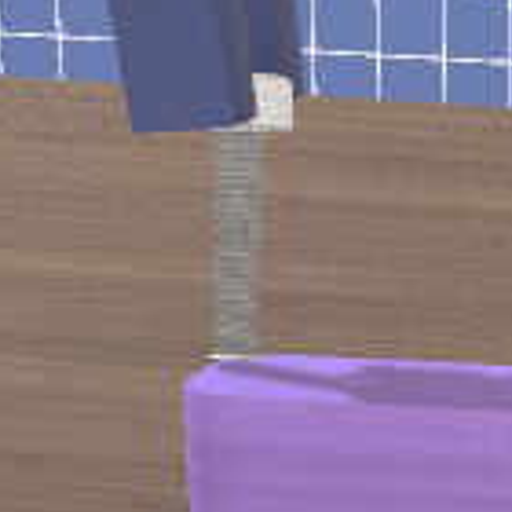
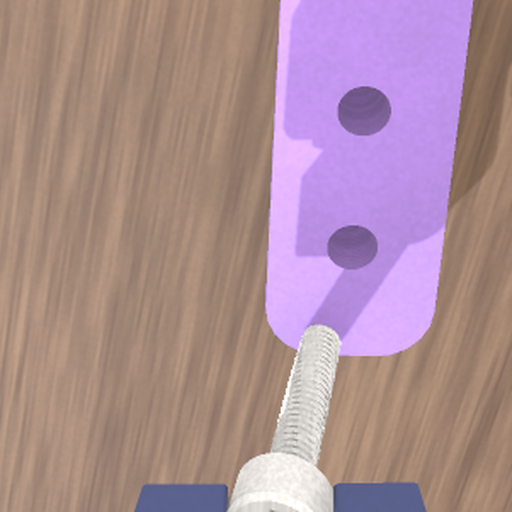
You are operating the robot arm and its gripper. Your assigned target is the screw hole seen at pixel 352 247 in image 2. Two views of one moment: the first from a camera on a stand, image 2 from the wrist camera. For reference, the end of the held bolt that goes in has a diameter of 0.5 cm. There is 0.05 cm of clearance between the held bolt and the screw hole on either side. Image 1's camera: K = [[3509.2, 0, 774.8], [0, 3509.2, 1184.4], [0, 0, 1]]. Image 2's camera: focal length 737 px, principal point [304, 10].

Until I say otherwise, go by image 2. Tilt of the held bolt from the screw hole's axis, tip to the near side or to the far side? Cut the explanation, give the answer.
Far side
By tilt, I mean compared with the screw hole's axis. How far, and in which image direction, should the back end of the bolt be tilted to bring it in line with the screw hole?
11.6° to the right
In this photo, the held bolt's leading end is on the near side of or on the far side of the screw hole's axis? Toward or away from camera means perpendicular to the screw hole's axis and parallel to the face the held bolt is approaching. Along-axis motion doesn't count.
Far side
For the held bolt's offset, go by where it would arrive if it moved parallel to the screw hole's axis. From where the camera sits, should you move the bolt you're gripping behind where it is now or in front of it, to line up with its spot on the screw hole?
In front
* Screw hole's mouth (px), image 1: [359, 379]
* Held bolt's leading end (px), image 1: [235, 360]
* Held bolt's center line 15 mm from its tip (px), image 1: [238, 195]
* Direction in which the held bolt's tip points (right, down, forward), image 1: [-0.05, 0.98, 0.21]
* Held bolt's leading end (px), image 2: [321, 340]
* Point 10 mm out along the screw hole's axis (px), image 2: [360, 303]
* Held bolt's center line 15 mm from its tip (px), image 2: [297, 440]
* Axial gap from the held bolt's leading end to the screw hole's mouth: 0.6 mm
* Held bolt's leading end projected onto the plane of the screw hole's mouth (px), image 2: [320, 337]
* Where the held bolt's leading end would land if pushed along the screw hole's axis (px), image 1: [236, 366]
